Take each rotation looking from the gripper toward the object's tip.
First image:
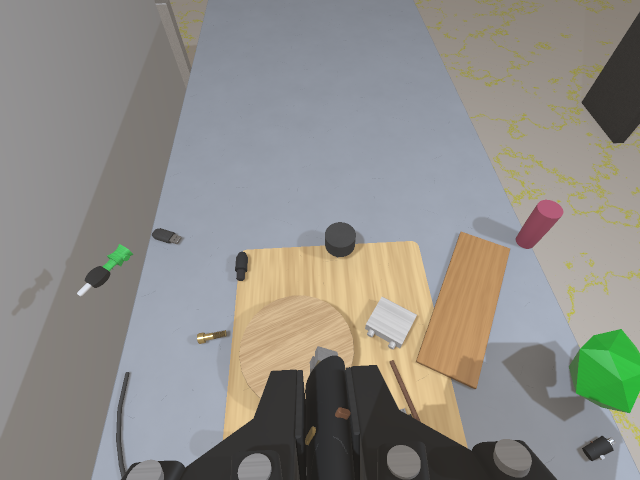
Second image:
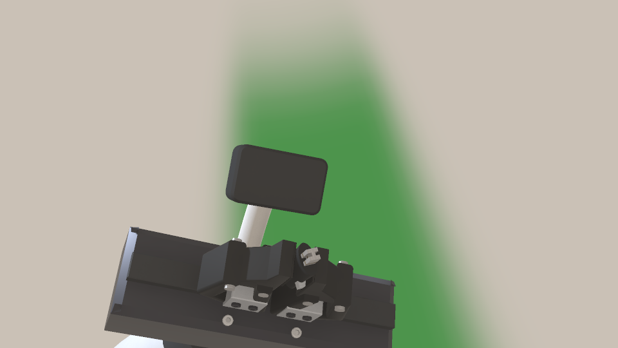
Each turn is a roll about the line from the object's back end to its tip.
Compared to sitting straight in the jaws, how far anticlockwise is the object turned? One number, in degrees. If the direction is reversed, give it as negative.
-24.6
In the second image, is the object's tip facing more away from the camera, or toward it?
toward
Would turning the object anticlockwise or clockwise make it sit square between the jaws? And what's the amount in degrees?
24.6° anticlockwise
